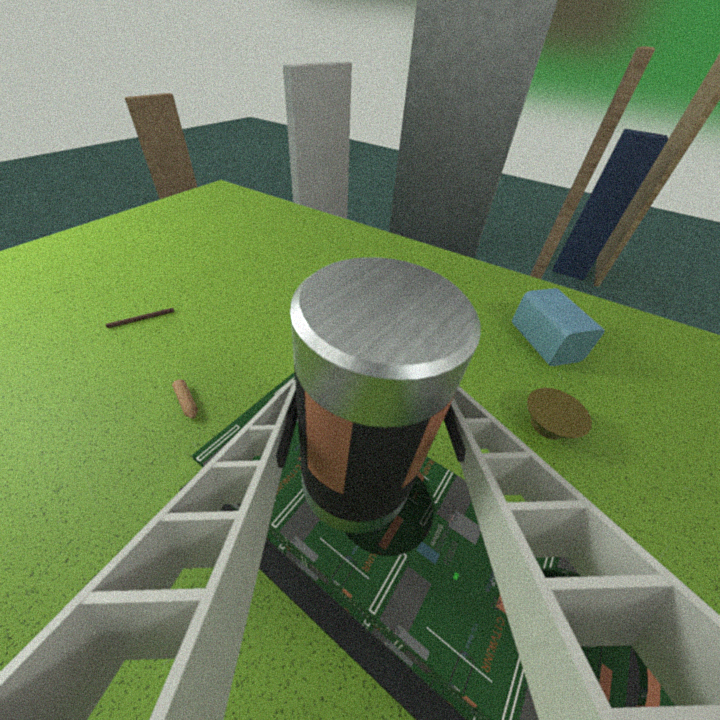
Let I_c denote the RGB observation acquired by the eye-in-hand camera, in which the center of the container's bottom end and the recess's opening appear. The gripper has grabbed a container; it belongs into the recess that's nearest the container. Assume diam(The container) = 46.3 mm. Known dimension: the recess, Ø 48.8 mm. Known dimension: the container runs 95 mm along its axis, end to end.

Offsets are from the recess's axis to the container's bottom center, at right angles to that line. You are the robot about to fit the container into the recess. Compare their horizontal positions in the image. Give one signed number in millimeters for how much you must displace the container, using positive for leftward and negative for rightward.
-15 mm

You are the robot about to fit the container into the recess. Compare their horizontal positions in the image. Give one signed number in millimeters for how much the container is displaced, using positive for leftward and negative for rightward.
+15 mm

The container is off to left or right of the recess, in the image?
Left

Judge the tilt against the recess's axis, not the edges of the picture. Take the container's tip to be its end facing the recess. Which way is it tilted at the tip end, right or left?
left
